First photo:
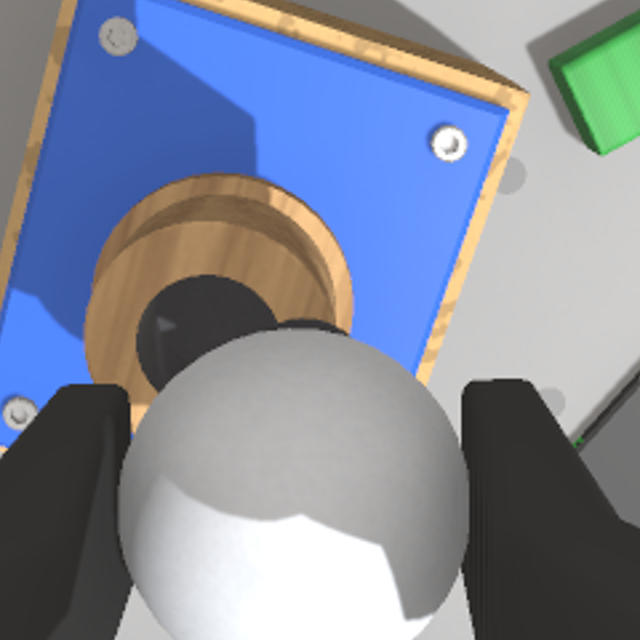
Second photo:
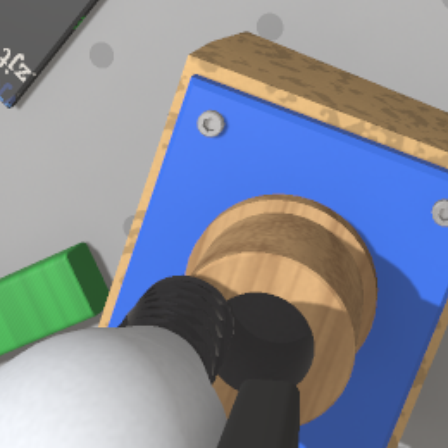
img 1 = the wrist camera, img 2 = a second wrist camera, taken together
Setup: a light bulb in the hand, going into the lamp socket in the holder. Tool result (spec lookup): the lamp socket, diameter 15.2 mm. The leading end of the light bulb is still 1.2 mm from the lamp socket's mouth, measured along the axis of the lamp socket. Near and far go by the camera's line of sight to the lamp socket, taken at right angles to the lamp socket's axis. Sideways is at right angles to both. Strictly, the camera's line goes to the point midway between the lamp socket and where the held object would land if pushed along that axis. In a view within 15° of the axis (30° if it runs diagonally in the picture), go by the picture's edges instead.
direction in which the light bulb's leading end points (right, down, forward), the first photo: [-0.02, -0.29, 0.96]
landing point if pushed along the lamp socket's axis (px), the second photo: (188, 316)
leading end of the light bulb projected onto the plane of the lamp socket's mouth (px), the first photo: (304, 375)
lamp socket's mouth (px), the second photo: (259, 344)
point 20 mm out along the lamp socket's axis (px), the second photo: (222, 439)
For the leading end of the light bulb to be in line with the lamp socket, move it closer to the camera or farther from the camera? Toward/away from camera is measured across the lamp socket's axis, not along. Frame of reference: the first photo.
closer
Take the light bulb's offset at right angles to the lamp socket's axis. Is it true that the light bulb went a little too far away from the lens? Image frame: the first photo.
Yes
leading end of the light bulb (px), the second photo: (185, 320)
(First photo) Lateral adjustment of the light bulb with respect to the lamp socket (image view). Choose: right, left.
Left
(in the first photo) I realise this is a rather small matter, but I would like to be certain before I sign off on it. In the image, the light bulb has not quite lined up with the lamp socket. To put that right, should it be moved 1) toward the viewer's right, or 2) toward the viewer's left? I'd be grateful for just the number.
2
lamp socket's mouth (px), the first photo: (209, 345)
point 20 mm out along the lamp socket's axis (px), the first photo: (185, 414)
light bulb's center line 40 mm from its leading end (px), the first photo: (292, 556)
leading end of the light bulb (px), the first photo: (304, 379)
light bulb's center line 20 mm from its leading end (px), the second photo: (130, 412)
